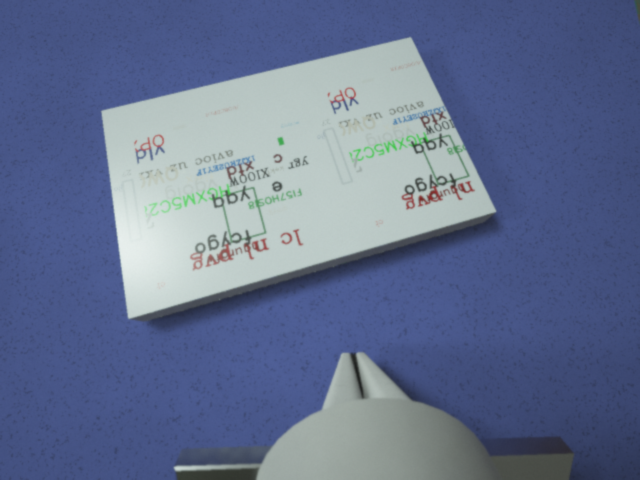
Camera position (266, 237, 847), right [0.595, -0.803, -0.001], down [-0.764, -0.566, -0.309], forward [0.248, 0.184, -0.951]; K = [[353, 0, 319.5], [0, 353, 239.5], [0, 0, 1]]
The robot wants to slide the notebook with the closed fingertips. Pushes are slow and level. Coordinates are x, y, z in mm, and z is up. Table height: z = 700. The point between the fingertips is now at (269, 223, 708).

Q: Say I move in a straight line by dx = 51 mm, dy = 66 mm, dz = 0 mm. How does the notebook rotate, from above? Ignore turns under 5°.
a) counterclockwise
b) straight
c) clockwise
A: b
